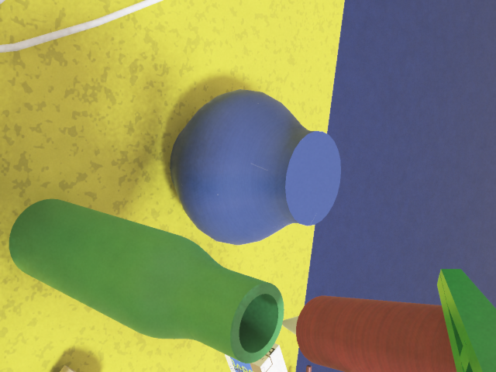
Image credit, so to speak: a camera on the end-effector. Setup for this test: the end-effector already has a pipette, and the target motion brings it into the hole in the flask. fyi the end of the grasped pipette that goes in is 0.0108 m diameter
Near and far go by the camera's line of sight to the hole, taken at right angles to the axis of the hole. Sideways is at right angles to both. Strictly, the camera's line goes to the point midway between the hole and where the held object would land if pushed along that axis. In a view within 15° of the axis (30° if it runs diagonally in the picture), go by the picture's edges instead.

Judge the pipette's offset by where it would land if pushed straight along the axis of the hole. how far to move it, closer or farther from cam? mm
closer, 3 mm
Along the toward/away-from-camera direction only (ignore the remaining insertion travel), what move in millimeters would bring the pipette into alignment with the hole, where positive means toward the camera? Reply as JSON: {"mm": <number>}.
{"mm": 3}
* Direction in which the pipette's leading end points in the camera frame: [-0.49, 0.13, 0.86]
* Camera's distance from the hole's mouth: 17.0 cm
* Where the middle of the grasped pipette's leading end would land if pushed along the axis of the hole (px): (268, 316)
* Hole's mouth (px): (259, 323)
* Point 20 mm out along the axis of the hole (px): (312, 344)
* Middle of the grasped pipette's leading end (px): (285, 323)
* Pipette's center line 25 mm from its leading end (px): (336, 332)
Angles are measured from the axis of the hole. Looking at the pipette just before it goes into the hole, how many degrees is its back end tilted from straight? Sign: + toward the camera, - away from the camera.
+23°
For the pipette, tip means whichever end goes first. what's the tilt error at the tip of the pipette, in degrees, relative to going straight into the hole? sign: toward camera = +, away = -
-23°
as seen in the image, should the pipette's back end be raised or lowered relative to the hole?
it should be lowered.
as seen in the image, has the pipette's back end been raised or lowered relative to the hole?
it's been raised.
